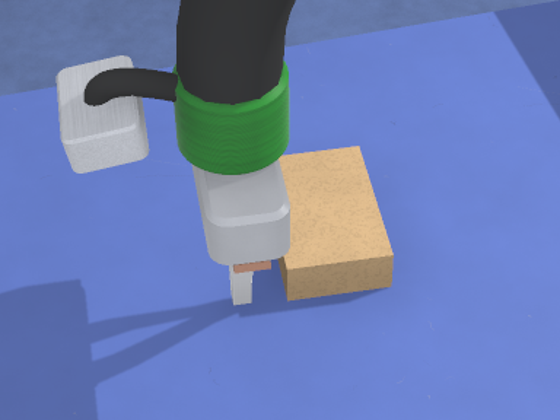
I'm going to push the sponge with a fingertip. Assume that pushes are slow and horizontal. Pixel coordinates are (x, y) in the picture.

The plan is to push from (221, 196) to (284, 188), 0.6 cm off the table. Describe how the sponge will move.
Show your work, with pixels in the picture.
In the picture, it goes mostly right.
The center of mass is at (324, 220). Projected to the push's height, it's at (324, 229).
The push's line passes above the center of mass.
Pushing right, above the center of mass, turns it clockwise.
Answer: It slides, and turns clockwise by about 15° (seen from above).
